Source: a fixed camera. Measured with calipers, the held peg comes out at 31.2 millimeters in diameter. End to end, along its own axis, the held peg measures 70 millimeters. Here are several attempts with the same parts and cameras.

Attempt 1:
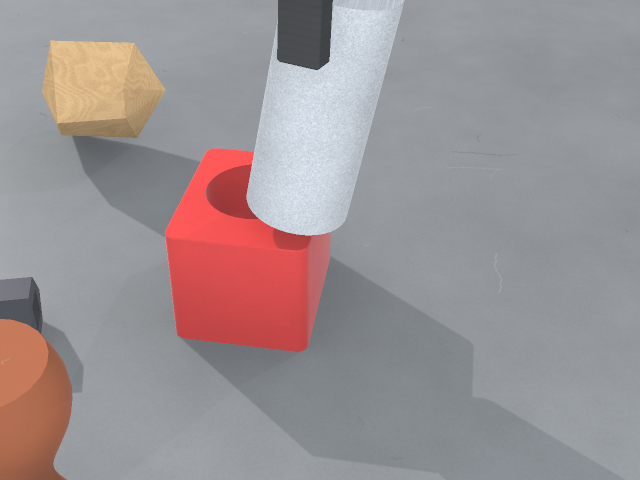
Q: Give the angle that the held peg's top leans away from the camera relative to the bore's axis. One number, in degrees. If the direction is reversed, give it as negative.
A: -2

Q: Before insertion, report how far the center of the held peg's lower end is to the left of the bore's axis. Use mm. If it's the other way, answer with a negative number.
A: -13
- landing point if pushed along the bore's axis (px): (297, 215)
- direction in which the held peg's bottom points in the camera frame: [-0.19, 0.77, 0.60]

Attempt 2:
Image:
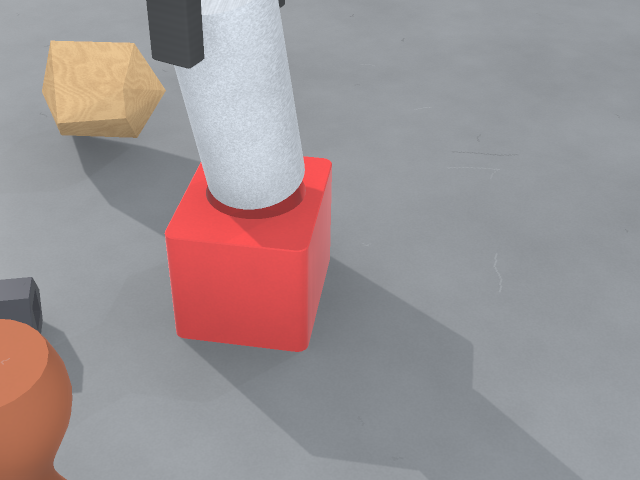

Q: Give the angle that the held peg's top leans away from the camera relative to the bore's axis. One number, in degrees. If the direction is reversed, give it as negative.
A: -12

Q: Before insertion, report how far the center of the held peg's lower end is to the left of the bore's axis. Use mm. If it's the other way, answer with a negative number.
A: 0
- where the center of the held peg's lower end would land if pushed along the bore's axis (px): (256, 190)
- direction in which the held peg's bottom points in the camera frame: [0.11, 0.65, 0.76]

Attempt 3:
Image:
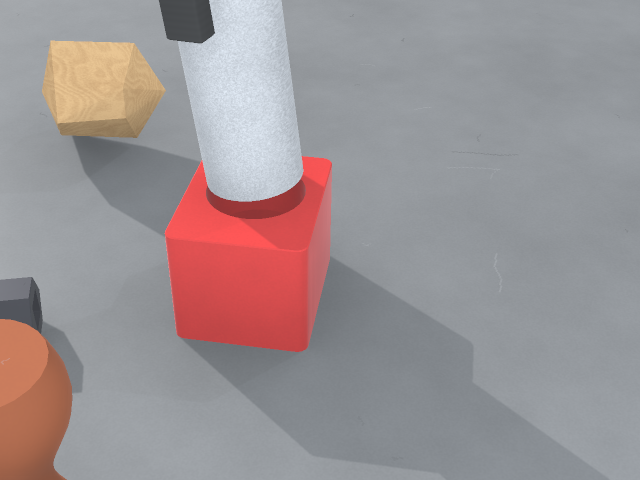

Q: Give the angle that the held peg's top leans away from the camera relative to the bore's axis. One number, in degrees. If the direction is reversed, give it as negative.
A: 1

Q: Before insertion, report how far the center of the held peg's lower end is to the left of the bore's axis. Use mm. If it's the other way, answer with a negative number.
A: 0
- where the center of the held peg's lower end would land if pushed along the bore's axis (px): (255, 184)
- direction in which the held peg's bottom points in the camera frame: [0.10, 0.80, 0.59]

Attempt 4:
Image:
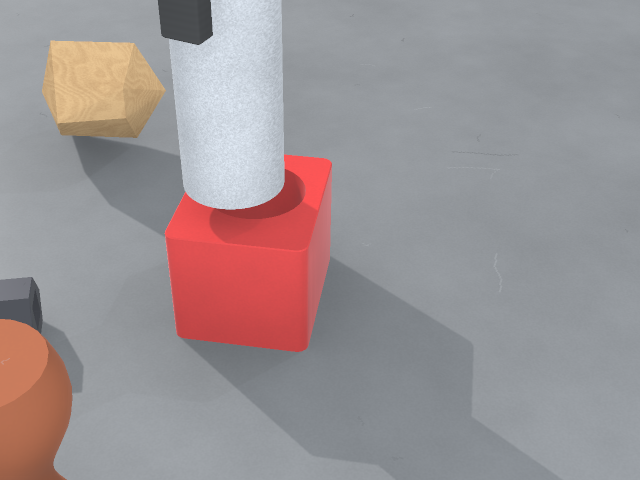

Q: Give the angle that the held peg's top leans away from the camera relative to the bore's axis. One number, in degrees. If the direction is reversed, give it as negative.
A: 0

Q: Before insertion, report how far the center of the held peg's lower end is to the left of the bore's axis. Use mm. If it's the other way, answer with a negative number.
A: 7
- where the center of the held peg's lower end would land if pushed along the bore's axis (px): (235, 201)
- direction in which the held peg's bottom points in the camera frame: [-0.01, 0.80, 0.60]

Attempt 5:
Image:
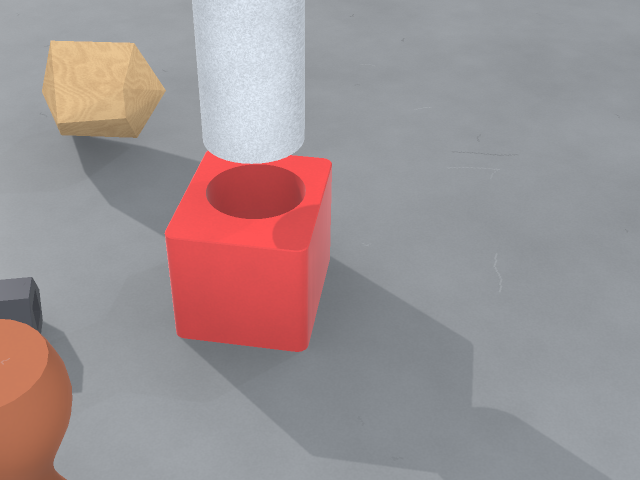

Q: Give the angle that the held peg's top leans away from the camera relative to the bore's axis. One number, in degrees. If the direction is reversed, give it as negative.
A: 0

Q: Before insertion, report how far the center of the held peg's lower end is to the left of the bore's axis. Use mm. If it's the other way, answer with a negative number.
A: 0
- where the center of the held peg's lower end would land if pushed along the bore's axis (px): (255, 190)
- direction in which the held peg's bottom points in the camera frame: [-0.01, 0.80, 0.60]
